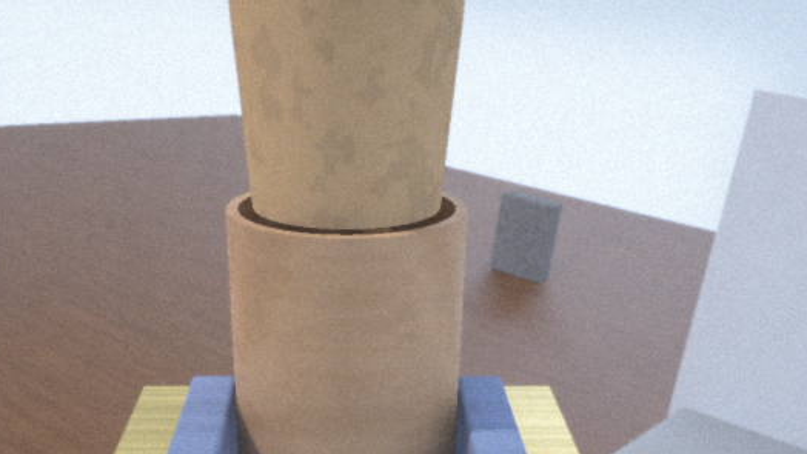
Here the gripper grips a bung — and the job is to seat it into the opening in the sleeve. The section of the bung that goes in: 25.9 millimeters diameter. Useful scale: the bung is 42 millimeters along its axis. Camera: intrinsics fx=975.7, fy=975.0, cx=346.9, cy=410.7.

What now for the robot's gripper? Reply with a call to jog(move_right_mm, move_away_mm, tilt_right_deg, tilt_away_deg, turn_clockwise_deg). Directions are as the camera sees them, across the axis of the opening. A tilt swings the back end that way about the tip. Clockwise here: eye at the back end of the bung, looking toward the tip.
jog(0.0, 0.0, 0, 0, 0)
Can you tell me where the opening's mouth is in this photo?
[346, 206]
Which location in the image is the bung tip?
[346, 204]
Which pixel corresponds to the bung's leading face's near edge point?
[346, 229]
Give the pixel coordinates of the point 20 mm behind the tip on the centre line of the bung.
[346, 27]
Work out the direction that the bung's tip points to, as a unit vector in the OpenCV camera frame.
[0.00, 0.90, 0.43]
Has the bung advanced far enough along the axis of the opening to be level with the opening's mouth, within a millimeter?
yes
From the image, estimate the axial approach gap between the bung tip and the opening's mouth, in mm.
0.2 mm
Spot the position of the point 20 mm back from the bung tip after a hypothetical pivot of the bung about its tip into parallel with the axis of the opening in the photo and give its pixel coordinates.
[346, 27]
